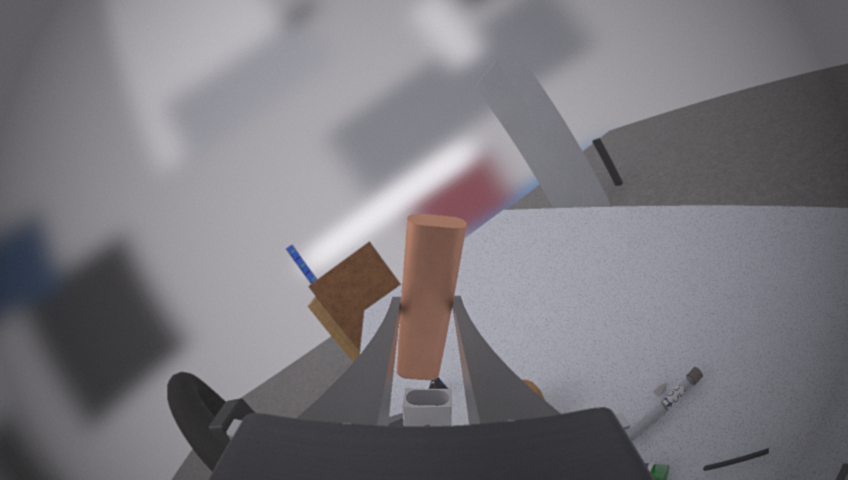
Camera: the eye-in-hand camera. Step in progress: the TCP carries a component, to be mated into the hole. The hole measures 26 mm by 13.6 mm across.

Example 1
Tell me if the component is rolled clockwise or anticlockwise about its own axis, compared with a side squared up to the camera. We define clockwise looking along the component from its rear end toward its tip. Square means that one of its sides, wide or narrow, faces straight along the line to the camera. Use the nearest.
Anticlockwise

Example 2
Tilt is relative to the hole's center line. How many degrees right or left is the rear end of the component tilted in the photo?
6° right.

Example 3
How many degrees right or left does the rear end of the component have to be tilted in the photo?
6° left.

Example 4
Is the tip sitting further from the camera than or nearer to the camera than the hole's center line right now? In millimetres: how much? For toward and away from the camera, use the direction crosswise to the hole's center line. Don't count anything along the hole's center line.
1.1 mm further

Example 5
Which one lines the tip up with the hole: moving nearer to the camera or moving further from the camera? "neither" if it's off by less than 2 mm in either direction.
neither

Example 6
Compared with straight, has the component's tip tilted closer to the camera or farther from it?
Farther from the camera.

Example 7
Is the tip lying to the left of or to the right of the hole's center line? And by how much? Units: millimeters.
5.1 mm left

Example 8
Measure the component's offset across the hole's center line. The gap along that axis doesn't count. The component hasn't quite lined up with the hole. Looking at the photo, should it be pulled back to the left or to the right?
It should be pulled back to the right.
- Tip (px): (417, 371)
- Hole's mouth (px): (427, 397)
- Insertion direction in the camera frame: [0.02, 0.96, 0.29]
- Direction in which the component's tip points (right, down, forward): [-0.09, 0.89, 0.44]
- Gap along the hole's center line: 20.2 mm
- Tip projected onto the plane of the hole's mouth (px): (418, 396)
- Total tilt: 12°
